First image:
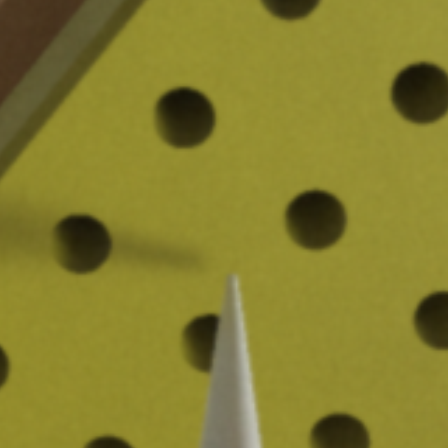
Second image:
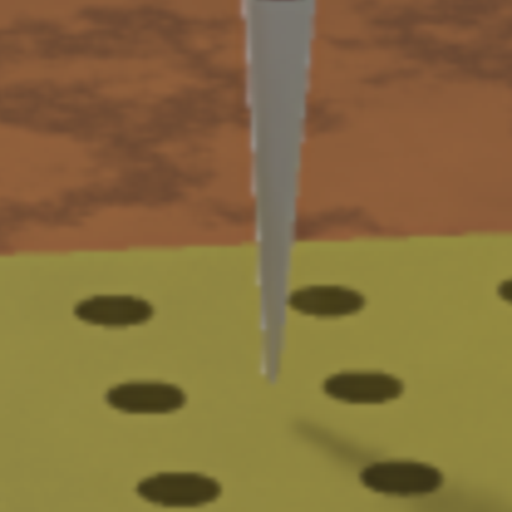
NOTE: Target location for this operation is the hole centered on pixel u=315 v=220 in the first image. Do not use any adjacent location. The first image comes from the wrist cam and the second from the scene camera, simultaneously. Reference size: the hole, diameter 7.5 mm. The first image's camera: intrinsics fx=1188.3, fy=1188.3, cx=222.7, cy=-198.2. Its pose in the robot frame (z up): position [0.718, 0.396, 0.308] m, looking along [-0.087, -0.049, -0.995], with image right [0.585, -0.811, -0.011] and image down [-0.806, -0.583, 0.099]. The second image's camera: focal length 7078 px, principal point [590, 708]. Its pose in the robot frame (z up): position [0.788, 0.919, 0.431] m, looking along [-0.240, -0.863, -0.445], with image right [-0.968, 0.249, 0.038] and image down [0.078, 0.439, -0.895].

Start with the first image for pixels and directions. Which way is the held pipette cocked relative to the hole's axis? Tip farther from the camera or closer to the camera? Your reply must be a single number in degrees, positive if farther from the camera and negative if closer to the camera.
0
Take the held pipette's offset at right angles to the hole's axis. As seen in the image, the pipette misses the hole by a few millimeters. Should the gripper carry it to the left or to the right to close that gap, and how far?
To the right, 10.2 mm
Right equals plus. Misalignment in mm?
-10.2 mm
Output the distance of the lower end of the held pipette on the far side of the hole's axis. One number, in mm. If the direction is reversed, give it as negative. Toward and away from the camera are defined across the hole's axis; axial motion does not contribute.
5.1
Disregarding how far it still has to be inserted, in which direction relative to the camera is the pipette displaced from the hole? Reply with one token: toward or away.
away
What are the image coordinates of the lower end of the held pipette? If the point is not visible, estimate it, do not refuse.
[231, 279]
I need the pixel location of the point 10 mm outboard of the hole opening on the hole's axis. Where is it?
[321, 261]
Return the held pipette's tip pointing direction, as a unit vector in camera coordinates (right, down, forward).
[0.01, -0.10, 0.99]
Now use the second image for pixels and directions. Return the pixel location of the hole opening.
[146, 397]
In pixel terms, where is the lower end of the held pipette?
[272, 379]
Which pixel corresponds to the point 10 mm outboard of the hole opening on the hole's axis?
[147, 294]
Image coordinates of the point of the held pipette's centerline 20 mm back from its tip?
[276, 170]
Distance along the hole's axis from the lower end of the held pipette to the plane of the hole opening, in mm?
3.0 mm
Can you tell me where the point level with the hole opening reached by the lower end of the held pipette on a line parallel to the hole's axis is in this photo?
[271, 410]
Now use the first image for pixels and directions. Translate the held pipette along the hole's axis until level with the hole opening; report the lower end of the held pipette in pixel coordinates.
[231, 266]
